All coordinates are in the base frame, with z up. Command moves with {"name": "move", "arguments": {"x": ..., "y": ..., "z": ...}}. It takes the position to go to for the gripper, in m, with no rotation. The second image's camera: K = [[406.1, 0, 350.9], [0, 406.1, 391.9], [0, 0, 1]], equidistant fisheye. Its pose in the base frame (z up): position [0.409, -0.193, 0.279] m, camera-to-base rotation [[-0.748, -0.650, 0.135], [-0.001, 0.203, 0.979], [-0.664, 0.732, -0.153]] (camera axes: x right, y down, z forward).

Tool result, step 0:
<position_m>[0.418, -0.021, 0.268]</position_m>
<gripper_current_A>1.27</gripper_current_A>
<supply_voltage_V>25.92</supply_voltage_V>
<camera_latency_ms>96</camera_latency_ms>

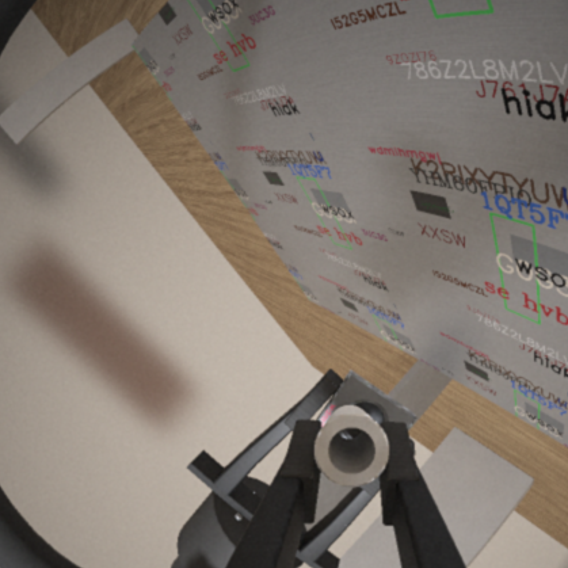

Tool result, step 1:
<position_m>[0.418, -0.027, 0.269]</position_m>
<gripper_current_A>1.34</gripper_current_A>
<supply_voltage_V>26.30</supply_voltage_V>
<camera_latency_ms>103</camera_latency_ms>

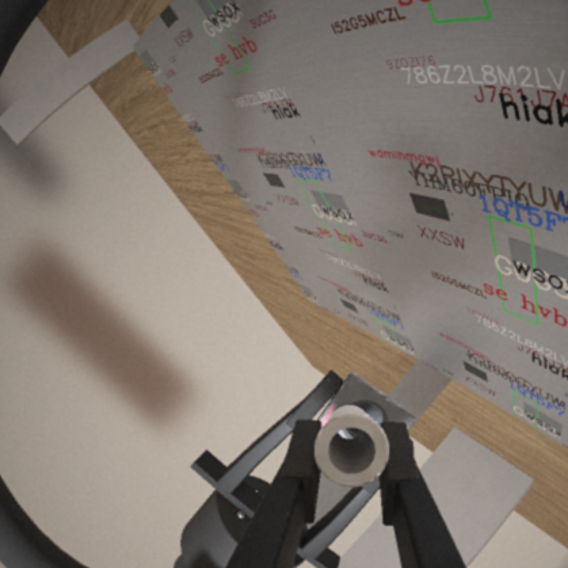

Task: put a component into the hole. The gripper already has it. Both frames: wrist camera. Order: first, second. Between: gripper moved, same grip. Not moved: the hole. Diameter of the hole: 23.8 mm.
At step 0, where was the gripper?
[0.418, -0.021, 0.268]
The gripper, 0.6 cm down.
{"name": "move", "arguments": {"x": 0.418, "y": -0.027, "z": 0.263}}
